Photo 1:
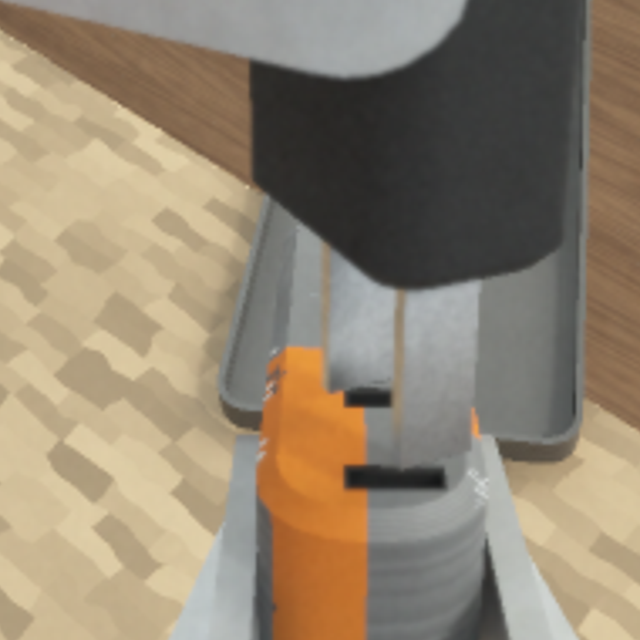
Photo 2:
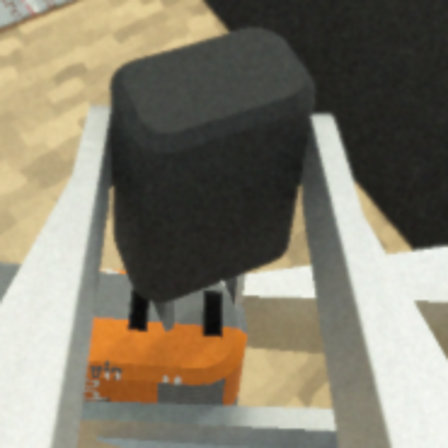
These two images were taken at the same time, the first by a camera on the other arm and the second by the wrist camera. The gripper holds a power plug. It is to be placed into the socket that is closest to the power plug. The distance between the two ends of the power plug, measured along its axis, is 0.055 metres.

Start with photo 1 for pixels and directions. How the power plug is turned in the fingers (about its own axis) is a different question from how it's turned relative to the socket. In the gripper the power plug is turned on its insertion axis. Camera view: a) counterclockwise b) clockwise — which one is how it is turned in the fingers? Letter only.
a

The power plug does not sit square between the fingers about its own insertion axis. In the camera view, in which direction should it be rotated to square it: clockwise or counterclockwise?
Clockwise

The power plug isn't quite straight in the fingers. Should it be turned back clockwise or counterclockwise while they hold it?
It should be turned back clockwise, 24 degrees.

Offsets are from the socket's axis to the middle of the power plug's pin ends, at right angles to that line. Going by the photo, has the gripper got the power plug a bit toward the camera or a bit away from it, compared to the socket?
A bit toward the camera, 3.4 mm.

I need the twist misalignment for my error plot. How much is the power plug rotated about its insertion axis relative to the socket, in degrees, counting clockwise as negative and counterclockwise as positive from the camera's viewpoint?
26°

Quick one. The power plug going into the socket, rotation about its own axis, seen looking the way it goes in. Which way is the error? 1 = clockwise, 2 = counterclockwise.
2
